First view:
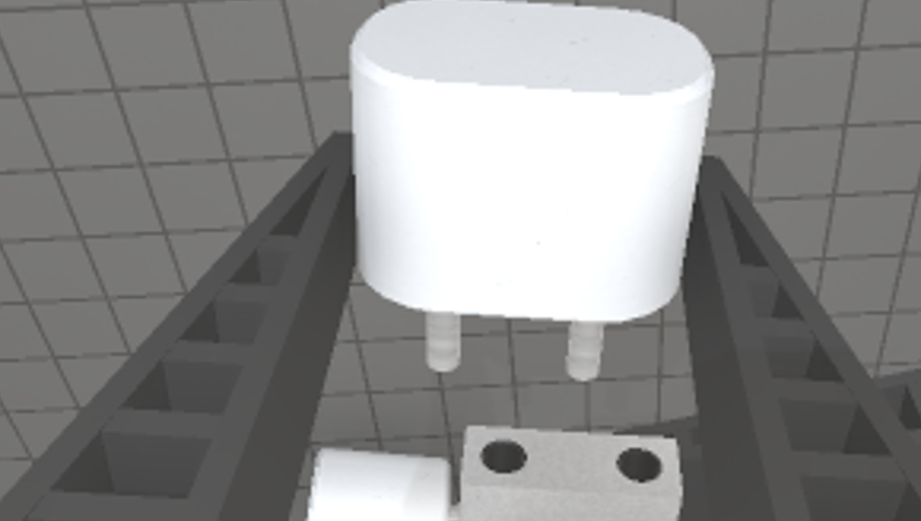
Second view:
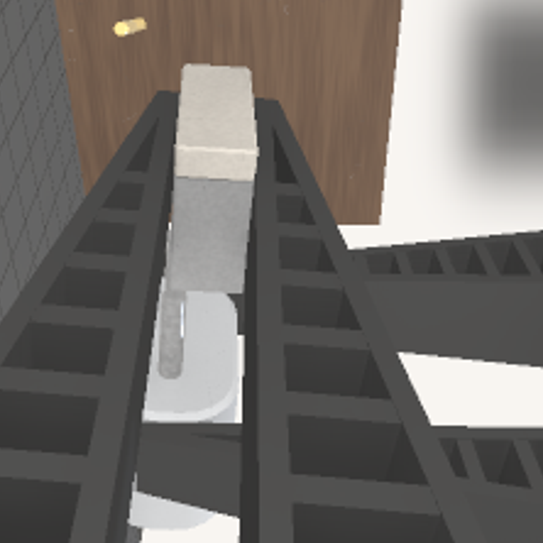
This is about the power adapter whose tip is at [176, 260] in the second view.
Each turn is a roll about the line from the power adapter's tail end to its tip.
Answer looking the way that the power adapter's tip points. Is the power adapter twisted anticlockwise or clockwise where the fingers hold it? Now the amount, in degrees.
0°
